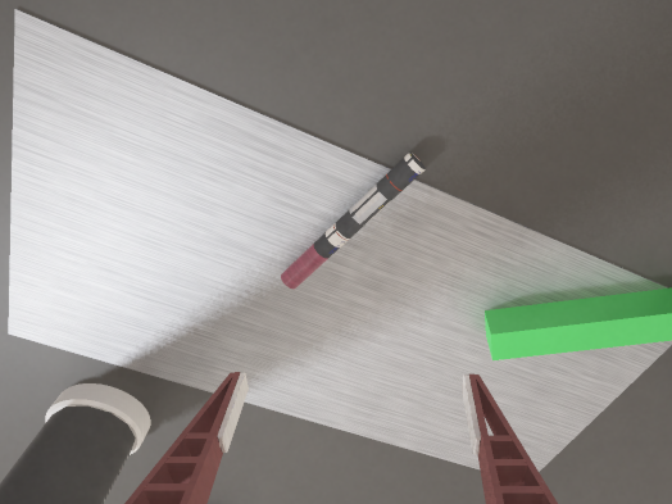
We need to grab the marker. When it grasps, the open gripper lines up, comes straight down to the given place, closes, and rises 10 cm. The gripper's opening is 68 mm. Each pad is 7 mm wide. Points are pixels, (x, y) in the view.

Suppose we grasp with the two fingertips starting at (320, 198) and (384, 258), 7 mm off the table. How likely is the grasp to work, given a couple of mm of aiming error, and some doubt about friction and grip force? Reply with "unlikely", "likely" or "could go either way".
likely
